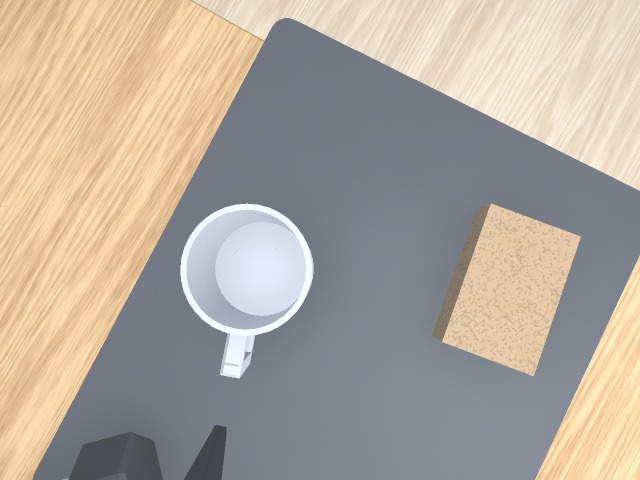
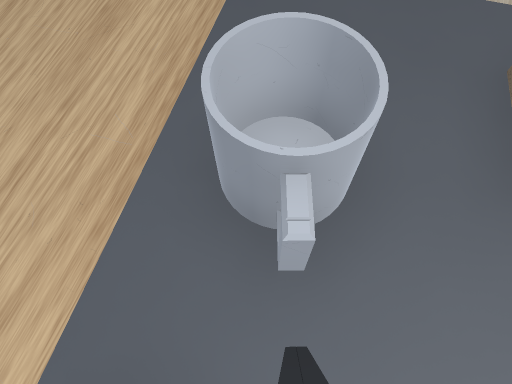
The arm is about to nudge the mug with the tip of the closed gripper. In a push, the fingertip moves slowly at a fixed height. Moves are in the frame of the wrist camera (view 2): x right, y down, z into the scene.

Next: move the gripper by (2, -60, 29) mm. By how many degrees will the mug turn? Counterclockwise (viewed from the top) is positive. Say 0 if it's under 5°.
0

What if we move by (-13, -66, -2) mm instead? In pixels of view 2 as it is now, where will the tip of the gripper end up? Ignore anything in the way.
(259, 173)

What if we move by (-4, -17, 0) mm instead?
(284, 308)

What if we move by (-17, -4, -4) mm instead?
(247, 350)

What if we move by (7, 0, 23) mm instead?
(307, 333)

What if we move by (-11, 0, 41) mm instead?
(263, 319)

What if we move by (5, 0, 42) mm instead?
(297, 318)

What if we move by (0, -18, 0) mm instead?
(295, 306)
